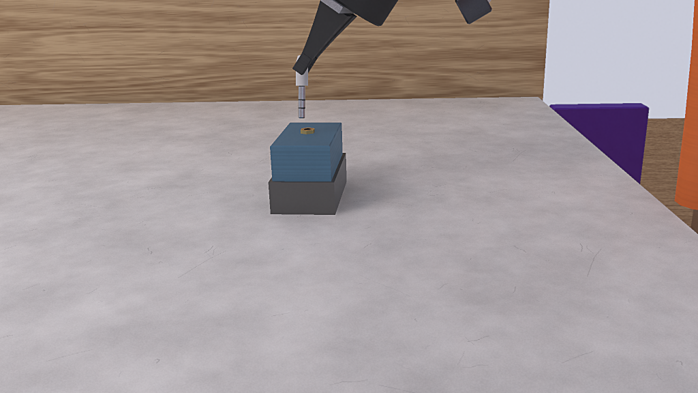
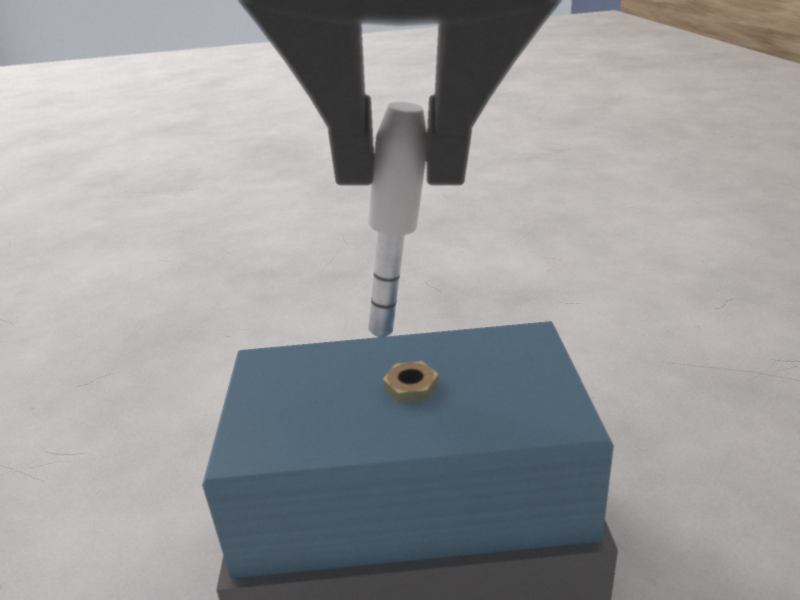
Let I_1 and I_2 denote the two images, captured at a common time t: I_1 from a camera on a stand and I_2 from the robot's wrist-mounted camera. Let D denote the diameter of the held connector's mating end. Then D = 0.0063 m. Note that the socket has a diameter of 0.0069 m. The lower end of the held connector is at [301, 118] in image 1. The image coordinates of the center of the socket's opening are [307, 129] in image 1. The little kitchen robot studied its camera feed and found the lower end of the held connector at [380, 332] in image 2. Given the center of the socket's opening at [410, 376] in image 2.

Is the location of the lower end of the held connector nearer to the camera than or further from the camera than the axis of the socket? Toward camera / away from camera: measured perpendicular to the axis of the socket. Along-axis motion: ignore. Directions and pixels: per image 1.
nearer
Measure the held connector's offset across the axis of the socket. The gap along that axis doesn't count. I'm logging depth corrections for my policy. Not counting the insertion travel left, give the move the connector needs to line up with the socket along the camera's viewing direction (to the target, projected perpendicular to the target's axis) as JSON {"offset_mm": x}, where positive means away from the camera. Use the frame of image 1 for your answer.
{"offset_mm": 5.9}
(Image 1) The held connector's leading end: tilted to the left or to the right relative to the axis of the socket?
left
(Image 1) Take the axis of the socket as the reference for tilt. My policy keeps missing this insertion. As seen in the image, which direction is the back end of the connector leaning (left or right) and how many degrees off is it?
Right, 3 degrees
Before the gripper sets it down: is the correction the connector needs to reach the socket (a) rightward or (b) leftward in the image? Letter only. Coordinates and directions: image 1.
a
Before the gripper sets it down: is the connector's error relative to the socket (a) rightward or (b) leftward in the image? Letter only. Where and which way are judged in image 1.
b
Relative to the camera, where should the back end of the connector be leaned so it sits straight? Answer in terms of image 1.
Toward the camera
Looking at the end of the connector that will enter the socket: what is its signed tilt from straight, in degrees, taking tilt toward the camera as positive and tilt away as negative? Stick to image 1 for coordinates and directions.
10°
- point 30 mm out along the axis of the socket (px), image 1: [306, 97]
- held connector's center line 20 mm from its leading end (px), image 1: [301, 96]
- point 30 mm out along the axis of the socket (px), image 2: [402, 274]
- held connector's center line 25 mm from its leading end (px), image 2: [390, 243]
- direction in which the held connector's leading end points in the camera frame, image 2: [-0.11, 0.85, 0.51]
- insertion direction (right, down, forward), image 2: [0.07, 0.86, 0.50]
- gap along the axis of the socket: 12.0 mm
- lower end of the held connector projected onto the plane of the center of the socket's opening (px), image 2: [384, 370]
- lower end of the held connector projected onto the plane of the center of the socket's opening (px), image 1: [302, 130]
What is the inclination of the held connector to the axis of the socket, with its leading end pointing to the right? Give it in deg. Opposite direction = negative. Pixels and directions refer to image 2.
-10
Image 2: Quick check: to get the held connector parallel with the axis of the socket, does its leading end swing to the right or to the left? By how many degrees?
10° right
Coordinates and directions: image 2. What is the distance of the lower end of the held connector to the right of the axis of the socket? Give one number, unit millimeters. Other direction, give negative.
-6.7
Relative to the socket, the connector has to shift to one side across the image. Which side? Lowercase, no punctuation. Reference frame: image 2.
right
